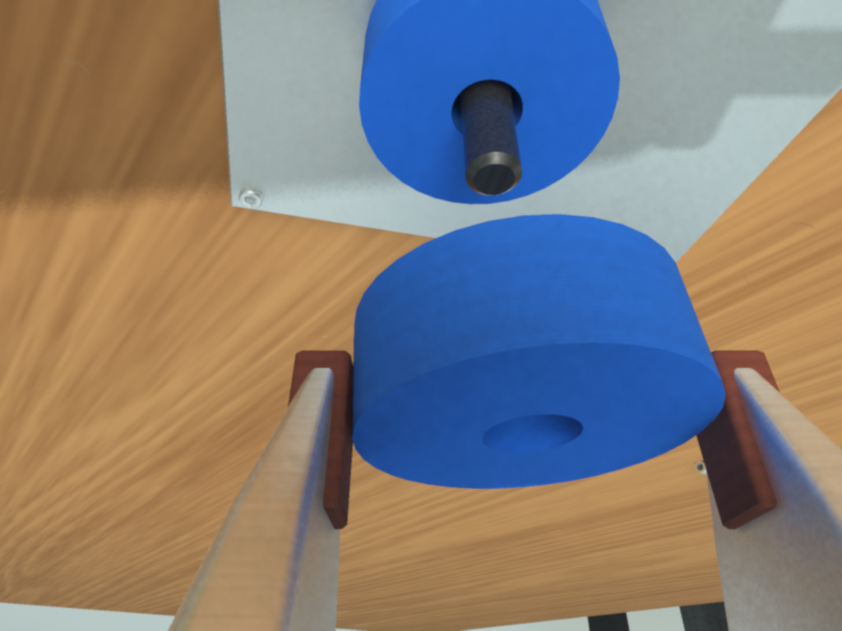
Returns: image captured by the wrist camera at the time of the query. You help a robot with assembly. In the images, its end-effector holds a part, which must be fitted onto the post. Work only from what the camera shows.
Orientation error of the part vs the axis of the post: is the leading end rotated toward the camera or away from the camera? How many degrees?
toward, 1.1 degrees
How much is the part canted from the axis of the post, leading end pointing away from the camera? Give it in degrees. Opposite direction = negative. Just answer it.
-1.1
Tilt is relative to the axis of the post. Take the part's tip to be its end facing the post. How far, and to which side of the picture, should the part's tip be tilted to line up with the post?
2.8° to the right
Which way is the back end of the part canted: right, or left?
It's canted right.
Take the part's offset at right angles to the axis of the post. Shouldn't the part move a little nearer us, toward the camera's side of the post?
Yes
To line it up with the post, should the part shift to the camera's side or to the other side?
the camera's side
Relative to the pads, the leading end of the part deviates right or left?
left
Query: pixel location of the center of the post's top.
(494, 179)
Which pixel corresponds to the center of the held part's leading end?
(513, 324)
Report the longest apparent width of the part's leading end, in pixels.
328 px
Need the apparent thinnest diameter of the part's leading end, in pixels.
175 px
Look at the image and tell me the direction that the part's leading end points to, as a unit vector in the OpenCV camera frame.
[-0.05, -0.83, 0.55]
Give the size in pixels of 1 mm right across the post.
6.1
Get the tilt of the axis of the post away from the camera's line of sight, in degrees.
42.7 degrees
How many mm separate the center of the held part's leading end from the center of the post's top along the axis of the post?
25.1 mm
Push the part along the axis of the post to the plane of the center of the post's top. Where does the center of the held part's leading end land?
(500, 203)
